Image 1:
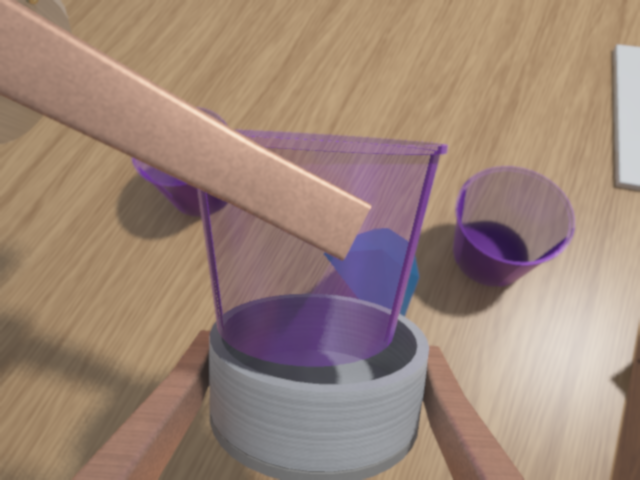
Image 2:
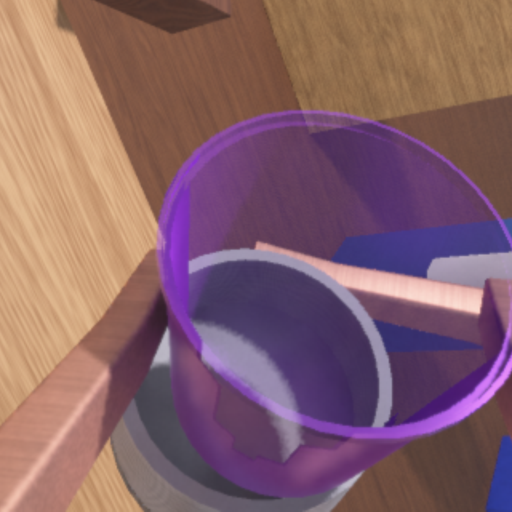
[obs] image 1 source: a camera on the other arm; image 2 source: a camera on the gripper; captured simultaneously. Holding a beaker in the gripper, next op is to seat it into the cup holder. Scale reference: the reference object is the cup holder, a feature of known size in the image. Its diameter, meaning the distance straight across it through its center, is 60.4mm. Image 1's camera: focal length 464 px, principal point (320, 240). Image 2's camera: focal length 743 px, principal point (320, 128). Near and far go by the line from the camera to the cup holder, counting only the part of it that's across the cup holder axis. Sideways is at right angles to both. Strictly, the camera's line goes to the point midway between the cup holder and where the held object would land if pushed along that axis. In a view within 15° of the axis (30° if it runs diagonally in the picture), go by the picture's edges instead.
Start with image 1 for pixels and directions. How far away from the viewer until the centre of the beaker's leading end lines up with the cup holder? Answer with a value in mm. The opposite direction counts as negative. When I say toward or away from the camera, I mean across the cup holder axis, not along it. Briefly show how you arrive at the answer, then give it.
Image 1: leading end at (306, 322), cup holder at (319, 332)
Image 2: leading end at (284, 378), cup holder at (259, 366)
Let g be the gap along the axis, d the offset away from image 1's camera, and s the offset to the right in image 1
s ≈ -4.3 mm
In image 1 it looks 2.6 mm out along the axis: 0.91 g + 0.42 d + 0.01 s = 2.6
In image 2 it looks 6.4 mm across the axis (right is positive): -0.98 d - 0.18 s = 6.4
Solving: g = 5.6 mm, d = -5.7 mm
Answer: 5.7

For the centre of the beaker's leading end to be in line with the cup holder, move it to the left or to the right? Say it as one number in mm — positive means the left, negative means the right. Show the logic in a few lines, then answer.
Leading end at (306, 322), cup holder at (319, 332)
Gap along the axis ≈ 5.5 mm
Pushed straight in, it lands at (305, 339)
Its miss has a component of 14.0 px to the left
Scale that way ≈ 3.26 px/mm
Offset = 14.0 / 3.26 = 4.3 mm
Answer: -4.3
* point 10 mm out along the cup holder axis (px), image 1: (321, 302)
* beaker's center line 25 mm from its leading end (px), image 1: (310, 241)
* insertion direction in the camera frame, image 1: [-0.06, 0.97, 0.24]
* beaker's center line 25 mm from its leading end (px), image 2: (310, 325)
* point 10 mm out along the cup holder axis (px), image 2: (268, 346)
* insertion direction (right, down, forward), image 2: [-0.25, 0.67, 0.69]
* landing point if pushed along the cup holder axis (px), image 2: (279, 389)
